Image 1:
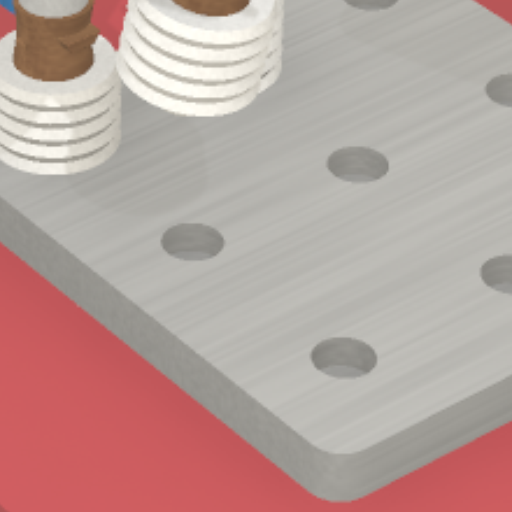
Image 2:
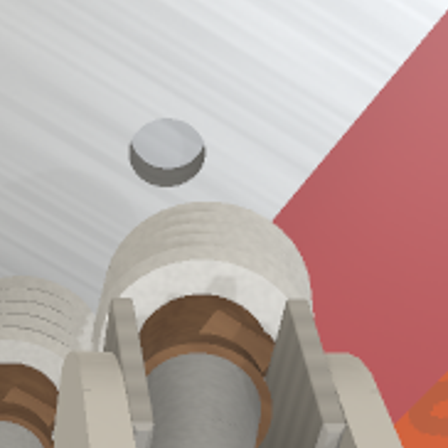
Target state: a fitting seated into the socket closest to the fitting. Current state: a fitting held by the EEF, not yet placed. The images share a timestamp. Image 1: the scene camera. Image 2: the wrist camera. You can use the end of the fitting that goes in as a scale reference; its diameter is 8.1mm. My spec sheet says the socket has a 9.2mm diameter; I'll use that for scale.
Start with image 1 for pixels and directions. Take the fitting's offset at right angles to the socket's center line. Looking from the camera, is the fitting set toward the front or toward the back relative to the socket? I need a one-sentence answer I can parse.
It is set toward the front.

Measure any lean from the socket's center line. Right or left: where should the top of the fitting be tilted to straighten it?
left

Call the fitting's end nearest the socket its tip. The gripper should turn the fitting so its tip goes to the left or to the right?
So the tip goes to the right.

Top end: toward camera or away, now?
toward

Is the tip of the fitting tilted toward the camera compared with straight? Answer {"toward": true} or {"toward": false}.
{"toward": false}

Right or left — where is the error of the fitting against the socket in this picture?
Left

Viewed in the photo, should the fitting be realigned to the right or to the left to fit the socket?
Right

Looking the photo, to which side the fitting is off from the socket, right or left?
Left
